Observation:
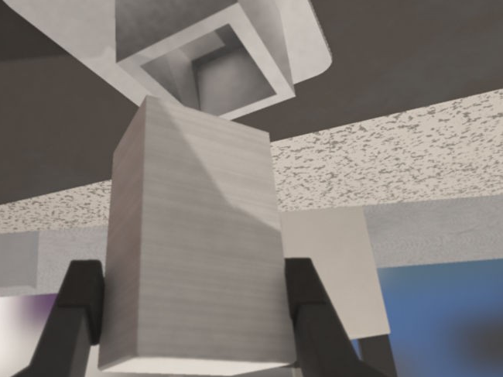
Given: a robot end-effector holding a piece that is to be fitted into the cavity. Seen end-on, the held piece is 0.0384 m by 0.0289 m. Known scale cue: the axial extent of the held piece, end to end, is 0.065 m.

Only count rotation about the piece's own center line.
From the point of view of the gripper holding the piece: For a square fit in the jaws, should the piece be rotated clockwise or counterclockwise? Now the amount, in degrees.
counterclockwise, 24.9°
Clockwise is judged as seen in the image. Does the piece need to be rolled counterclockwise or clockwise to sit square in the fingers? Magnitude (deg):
counterclockwise, 24.9°
